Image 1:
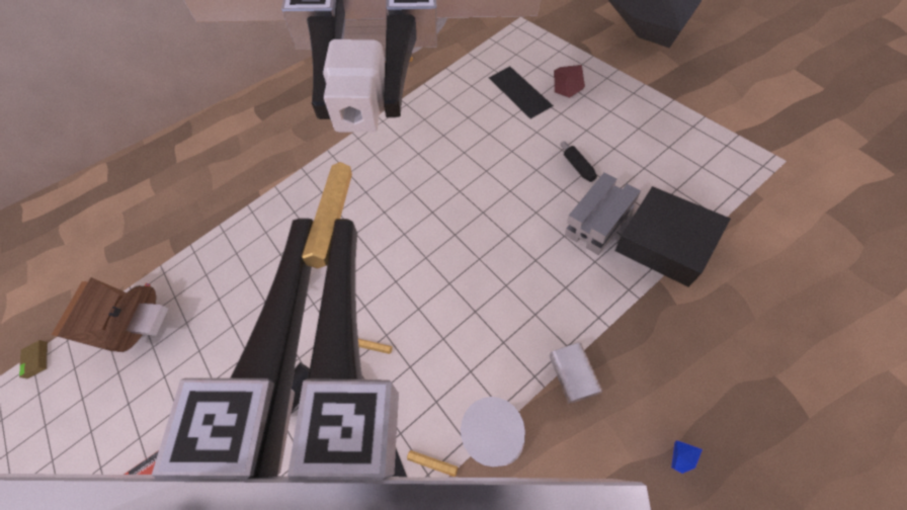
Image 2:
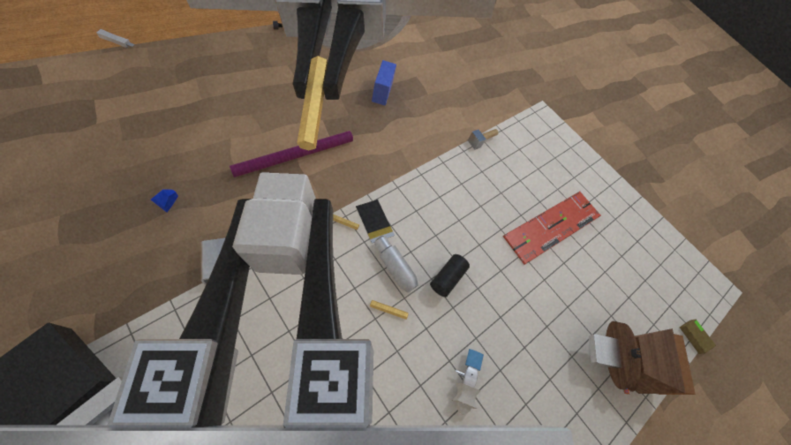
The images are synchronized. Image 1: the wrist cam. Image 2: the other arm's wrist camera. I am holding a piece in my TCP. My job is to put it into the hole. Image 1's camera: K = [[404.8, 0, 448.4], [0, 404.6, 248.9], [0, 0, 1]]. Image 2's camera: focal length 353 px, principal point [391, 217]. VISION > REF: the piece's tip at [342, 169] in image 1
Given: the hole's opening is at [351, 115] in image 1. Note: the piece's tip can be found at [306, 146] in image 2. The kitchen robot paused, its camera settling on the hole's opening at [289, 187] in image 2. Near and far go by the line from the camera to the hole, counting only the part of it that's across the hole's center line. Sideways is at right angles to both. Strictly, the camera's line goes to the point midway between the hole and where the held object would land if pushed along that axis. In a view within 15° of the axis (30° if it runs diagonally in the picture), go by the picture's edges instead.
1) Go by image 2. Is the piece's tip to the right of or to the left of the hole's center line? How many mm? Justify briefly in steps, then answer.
Tip at [306, 146], hole at [289, 187]
Gap along the axis ≈ 17.6 mm
Pushed straight in, it lands at [296, 192]
Its miss has a component of 7.6 px right
Scale that way ≈ 3.52 px/mm
Offset = 7.6 / 3.52 = 2.2 mm
Answer: 2.2 mm right
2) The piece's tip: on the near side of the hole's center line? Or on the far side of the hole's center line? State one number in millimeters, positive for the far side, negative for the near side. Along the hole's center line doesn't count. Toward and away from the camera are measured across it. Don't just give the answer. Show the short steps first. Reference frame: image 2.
Image 2: tip at [306, 146], hole at [289, 187]
Image 1: tip at [342, 169], hole at [351, 115]
Let g be the gap along the axis, d the offset away from image 2's camera, and s the offset to the right in image 2
s ≈ 2.2 mm
In image 2 it looks 14.0 mm out along the axis: 0.86 g - 0.51 d + 0.01 s = 14.0
In image 1 it looks 15.0 mm out along the axis: 0.72 g + 0.55 d + 0.42 s = 15.0
Solving: g = 17.7 mm, d = 2.4 mm
Answer: 2.4
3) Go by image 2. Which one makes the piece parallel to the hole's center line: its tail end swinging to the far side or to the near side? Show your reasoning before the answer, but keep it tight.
Tip at [306, 146]
30 mm back along its center line: [319, 68]
If it were straight, that would be at [320, 81]
The difference has a component of 13.2 px to the near side
At about 2.21 px/mm, that's 13.2 / 2.21 = 6.0 mm
Its tail end leans asin(6.0 / 30) = 12° that way, so its tip points to the far side
Answer: Far side
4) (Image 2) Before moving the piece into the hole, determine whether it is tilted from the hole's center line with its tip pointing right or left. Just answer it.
Right
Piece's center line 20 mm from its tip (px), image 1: [326, 221]
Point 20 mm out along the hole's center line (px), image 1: [343, 169]
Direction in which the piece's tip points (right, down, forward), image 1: [0.03, -0.78, 0.62]
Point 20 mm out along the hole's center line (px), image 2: [301, 134]
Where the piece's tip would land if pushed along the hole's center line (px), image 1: [349, 122]
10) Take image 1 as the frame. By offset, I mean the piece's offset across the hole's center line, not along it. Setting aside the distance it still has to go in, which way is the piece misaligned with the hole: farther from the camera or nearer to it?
Farther
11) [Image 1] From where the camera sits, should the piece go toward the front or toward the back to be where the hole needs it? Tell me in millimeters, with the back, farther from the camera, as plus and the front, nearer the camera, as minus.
-3.2 mm
